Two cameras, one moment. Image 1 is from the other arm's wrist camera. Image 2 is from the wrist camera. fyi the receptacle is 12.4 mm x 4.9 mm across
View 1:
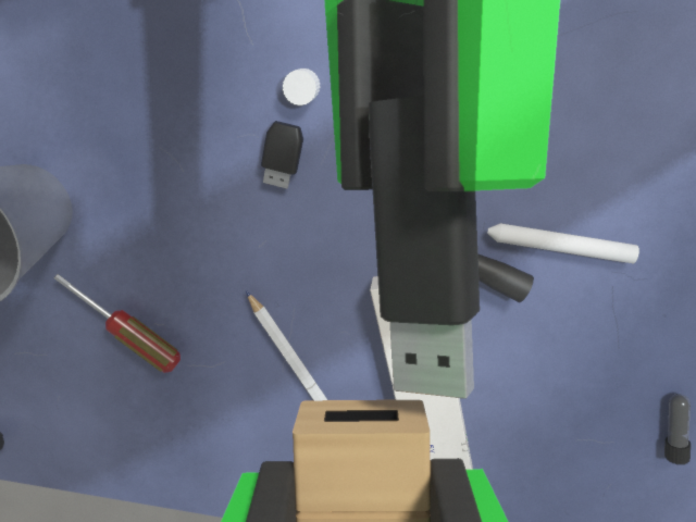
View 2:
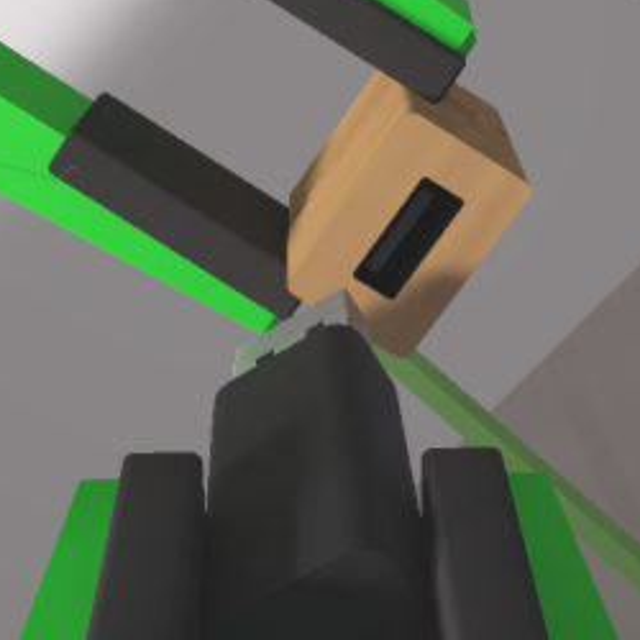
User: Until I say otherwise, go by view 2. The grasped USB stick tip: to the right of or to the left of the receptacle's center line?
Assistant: left
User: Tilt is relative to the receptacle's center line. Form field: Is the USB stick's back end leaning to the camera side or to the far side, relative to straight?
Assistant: The back end leans 2° to the camera side.
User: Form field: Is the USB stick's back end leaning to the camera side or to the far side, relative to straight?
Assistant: The back end leans 2° to the camera side.
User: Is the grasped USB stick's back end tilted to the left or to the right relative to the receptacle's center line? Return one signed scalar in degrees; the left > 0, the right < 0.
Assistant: -1
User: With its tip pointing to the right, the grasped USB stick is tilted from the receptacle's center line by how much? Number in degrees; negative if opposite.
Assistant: -1
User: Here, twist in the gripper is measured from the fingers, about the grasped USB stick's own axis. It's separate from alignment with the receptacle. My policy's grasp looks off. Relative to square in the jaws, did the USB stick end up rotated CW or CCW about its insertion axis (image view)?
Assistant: CCW
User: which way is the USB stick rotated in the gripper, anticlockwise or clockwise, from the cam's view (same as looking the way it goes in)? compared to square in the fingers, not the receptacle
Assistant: anticlockwise
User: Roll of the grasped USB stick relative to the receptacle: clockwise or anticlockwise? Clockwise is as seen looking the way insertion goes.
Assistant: clockwise
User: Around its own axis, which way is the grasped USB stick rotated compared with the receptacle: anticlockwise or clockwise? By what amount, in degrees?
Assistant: clockwise, 25 deg
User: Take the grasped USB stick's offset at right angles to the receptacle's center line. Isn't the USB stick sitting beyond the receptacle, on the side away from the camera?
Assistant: Yes
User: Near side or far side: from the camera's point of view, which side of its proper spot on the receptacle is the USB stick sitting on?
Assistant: Far side
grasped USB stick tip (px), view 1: [433, 390]
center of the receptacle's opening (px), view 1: [361, 415]
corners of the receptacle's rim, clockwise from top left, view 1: [325, 410], [397, 409], [399, 421], [323, 421]
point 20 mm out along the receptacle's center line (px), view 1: [358, 298]
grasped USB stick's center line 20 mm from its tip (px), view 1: [427, 265]
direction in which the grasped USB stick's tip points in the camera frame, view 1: [0.07, 0.99, 0.14]
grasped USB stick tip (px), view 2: [301, 336]
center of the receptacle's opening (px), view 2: [408, 239]
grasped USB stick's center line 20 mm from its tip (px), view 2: [307, 445]
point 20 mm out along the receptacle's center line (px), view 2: [425, 337]
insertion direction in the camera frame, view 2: [0.03, -0.26, 0.97]
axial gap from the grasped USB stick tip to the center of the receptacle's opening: 6.0 mm
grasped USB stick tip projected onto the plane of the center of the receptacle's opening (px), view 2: [301, 307]
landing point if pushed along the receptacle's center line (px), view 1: [433, 426]
